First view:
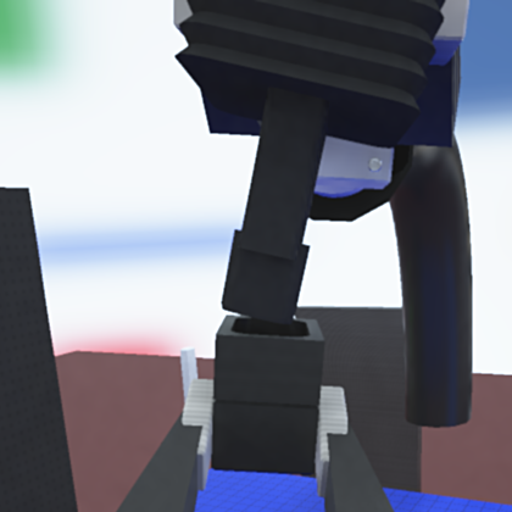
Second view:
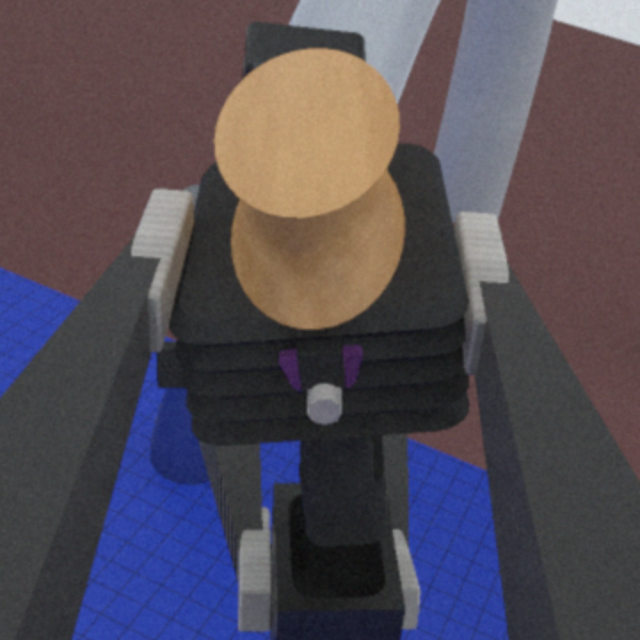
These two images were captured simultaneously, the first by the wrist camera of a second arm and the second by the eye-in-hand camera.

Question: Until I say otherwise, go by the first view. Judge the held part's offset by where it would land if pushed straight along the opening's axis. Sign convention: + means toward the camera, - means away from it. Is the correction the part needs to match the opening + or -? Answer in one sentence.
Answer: The correction is -.
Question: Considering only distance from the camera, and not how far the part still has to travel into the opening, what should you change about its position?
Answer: Move it farther from the camera
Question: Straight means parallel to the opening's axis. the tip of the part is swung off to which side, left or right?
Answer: left
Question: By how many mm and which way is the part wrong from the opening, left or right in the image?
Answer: 3 mm left
